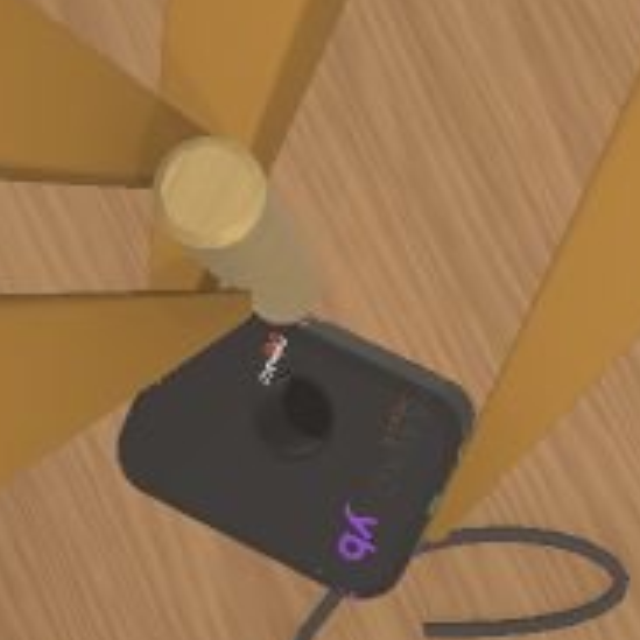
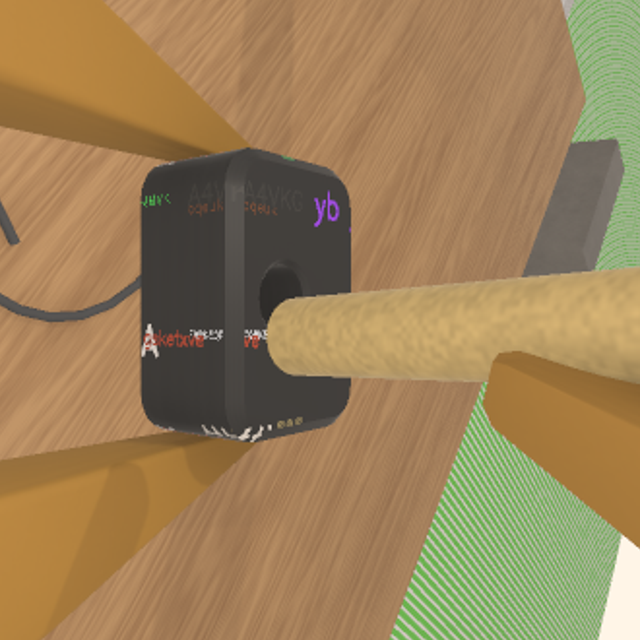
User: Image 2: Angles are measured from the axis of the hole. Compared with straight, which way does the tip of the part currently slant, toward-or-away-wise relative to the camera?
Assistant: Away from the camera
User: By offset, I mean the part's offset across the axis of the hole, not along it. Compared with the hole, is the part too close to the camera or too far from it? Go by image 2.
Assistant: Too close
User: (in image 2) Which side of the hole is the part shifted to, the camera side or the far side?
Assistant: The camera side, 19 mm.
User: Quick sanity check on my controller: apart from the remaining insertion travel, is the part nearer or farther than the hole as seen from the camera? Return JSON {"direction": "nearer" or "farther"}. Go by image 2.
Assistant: {"direction": "nearer"}
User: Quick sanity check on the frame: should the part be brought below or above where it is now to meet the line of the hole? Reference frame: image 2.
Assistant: Above
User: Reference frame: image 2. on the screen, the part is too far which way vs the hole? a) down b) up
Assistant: a
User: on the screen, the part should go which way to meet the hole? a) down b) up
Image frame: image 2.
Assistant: b
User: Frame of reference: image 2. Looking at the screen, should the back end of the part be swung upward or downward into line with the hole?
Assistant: downward
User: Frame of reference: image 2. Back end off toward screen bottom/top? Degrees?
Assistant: Toward screen top, 2°
